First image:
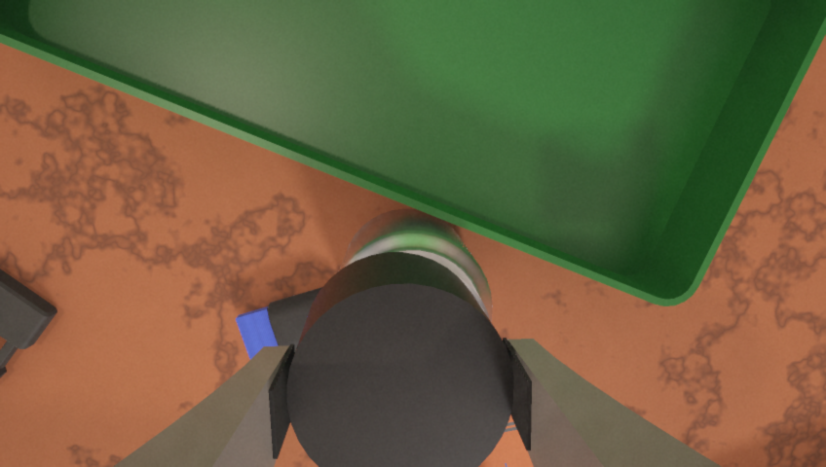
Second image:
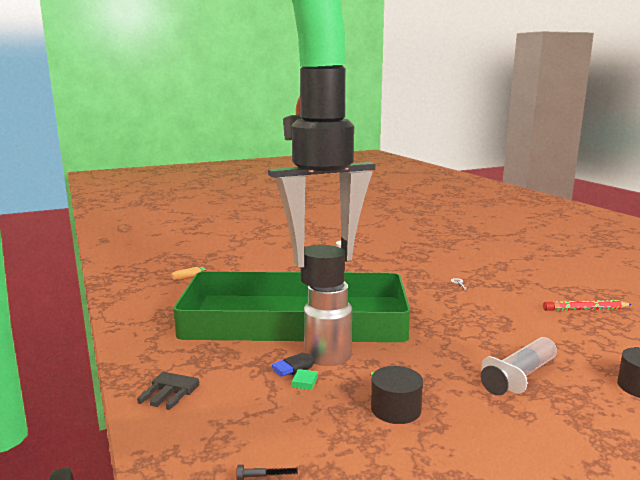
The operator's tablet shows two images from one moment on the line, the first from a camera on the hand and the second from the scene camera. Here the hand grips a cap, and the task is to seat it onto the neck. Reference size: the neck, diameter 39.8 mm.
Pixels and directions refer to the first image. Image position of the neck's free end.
(414, 341)
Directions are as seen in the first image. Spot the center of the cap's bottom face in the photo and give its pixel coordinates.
(394, 339)
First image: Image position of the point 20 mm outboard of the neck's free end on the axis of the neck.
(418, 374)
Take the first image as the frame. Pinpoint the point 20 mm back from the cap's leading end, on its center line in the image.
(399, 372)
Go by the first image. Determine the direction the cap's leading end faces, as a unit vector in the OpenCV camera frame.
[-0.06, -0.17, 0.98]
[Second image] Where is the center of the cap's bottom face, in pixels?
(322, 280)
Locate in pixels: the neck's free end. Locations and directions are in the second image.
(328, 284)
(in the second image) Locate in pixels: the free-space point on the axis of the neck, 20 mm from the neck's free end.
(328, 266)
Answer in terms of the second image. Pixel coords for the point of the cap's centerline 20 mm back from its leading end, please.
(323, 260)
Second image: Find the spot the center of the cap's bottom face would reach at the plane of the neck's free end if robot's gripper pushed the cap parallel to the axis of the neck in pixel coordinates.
(322, 284)
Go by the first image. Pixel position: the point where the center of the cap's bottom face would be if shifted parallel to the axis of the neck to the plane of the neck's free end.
(394, 332)
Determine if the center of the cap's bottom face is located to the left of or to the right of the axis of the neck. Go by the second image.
Left
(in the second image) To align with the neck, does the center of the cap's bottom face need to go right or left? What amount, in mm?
Right, 6 mm
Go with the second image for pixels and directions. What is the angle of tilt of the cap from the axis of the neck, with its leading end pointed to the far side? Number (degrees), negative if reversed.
-1
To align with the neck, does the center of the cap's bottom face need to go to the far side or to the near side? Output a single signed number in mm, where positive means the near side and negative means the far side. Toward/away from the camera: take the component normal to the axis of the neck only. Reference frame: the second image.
1
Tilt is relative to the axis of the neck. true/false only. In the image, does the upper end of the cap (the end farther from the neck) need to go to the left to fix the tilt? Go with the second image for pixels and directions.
true
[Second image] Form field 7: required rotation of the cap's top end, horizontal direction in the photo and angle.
Left, 2°
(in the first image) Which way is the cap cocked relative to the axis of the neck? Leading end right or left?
Left
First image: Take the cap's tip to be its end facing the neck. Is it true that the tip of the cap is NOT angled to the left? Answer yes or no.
no
